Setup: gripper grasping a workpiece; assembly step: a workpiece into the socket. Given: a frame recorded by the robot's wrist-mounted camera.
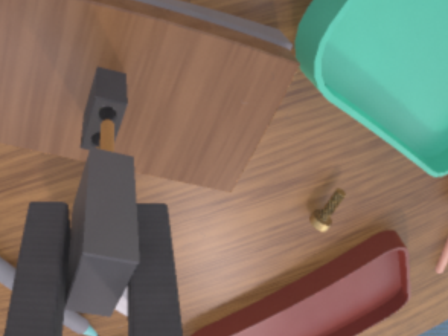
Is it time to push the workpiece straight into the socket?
Yes. It's lined up and straight, so guide it straight in.

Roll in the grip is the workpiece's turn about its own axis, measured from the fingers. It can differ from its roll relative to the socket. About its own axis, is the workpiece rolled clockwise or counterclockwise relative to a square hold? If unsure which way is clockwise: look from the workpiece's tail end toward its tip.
clockwise

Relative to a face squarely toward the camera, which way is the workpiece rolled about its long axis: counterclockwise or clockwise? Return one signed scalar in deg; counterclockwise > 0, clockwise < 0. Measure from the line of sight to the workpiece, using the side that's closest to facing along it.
-13
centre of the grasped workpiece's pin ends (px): x=103, y=138
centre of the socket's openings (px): x=103, y=127
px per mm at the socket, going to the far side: 3.3
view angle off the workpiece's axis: 35°
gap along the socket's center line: 6 mm
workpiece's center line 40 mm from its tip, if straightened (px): x=98, y=275
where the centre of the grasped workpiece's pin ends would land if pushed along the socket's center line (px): x=103, y=126
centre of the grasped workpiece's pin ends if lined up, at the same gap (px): x=102, y=140
